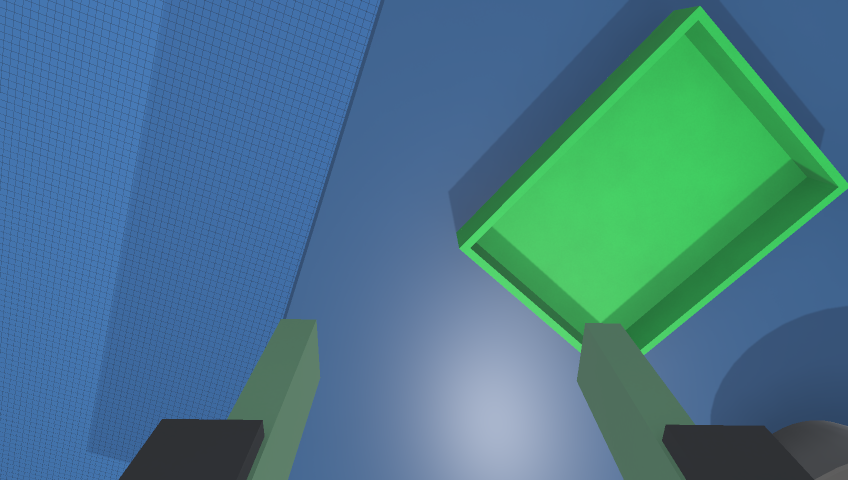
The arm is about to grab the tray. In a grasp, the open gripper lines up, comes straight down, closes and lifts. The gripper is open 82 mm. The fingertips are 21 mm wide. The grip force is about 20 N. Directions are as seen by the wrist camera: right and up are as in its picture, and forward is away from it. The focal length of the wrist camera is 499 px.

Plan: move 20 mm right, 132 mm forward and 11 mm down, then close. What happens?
A finger hits the tray on the way in.
